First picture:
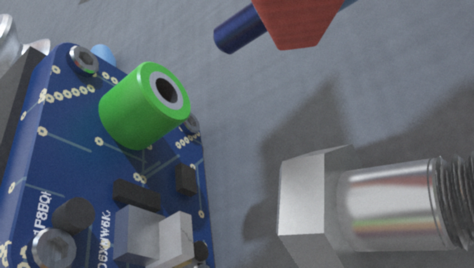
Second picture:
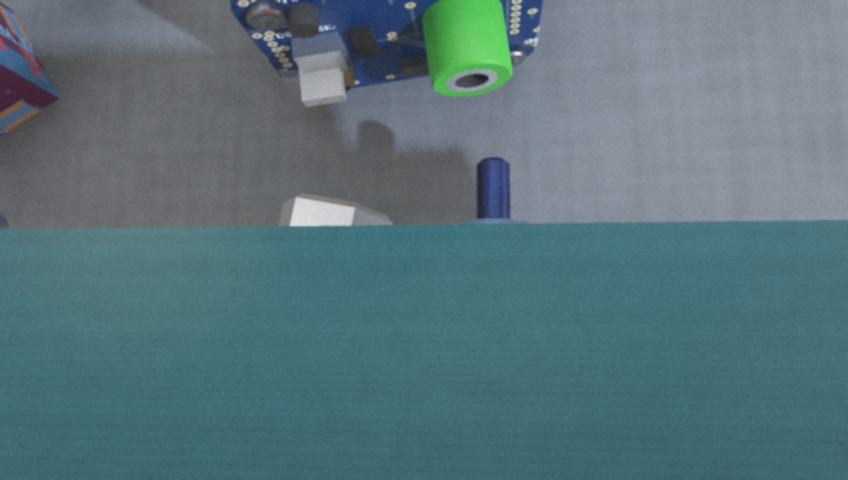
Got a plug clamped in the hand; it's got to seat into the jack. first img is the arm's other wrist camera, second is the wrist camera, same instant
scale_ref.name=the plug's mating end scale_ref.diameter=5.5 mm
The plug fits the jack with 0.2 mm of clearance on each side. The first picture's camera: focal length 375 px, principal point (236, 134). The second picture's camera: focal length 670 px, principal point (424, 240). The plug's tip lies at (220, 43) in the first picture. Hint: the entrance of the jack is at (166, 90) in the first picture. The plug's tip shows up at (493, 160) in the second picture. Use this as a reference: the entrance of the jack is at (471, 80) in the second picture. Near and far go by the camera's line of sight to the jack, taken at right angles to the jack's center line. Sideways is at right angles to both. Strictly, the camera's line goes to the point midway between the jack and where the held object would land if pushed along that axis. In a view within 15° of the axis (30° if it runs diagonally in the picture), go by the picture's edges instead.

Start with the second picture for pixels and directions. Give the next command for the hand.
Tilt the plug's rear end 8 deg right, pivoting on its tip. Shift the plug 2 mm left. Then slide it straight in.
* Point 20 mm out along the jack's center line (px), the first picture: (246, 29)
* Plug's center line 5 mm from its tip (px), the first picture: (241, 28)
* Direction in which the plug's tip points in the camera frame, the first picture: [-0.77, 0.37, 0.52]
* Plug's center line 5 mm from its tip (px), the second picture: (493, 190)
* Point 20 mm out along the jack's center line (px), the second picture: (488, 195)
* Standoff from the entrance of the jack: 14 mm
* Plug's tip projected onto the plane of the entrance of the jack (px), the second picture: (480, 79)
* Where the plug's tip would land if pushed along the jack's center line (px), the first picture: (166, 84)
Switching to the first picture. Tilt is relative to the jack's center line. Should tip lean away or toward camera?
toward
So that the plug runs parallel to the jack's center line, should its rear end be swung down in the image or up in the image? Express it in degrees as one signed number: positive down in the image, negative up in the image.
-4
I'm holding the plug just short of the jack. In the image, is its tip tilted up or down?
Up
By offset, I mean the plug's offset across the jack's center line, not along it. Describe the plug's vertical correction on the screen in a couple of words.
Move it down
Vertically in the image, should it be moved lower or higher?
Lower
